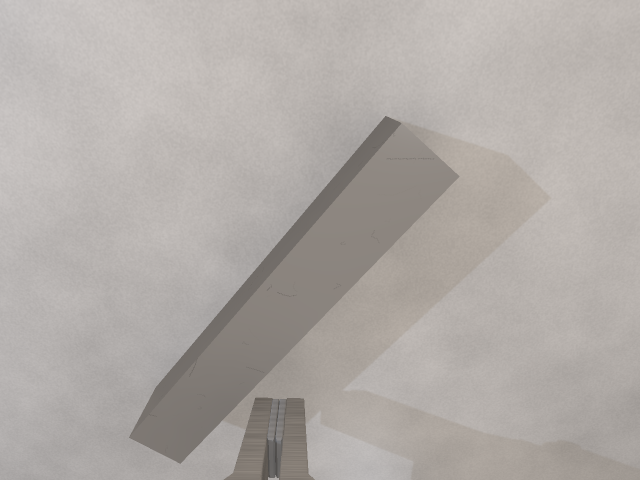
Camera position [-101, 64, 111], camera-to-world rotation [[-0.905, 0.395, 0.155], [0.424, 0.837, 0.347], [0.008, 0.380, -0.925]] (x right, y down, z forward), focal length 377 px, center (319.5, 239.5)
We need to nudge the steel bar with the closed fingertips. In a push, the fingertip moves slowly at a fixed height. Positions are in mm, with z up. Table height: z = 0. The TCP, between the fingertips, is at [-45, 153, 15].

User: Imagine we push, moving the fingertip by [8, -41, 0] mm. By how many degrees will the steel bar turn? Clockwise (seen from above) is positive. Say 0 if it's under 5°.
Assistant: 29

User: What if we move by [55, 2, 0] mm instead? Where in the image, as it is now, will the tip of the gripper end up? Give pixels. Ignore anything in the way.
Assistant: [147, 469]

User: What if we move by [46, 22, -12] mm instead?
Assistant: [207, 464]
